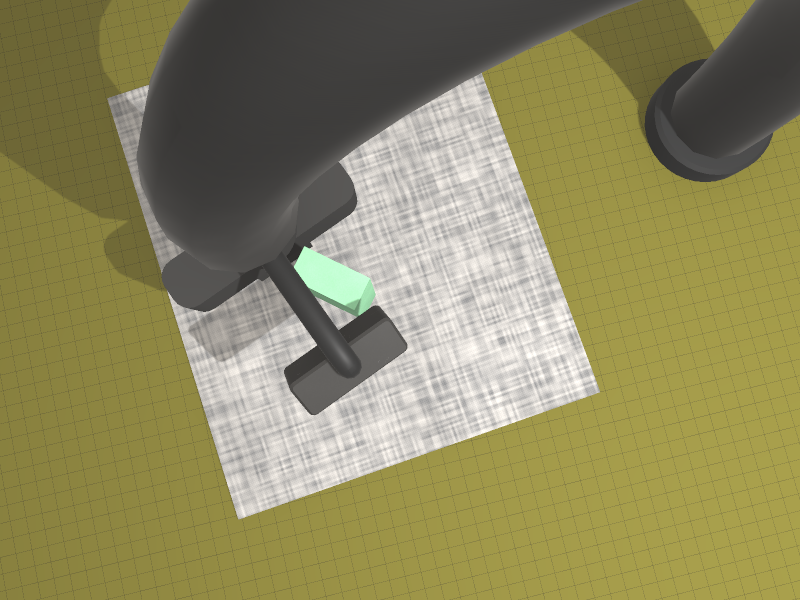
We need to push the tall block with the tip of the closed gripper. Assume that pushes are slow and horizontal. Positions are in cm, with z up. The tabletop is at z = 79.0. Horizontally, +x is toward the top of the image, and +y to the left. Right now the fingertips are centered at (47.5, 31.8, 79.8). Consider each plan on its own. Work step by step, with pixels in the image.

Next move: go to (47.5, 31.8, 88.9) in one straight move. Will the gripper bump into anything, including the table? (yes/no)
Path of the gripper's tip: (283, 254) to (255, 228)
Height above the table: 0.8 cm to 9.9 cm
Nothing is in the way.
Answer: no

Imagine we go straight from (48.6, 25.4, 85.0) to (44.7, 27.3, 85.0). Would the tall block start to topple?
Center of mass: (337, 287)
Path: (365, 224) to (336, 283)
The push is 6.0 cm up, and the edge of the base is 1.1 cm past the center of mass.
Tipping takes table friction over about 0.2, and most tables have more.
Answer: Yes.
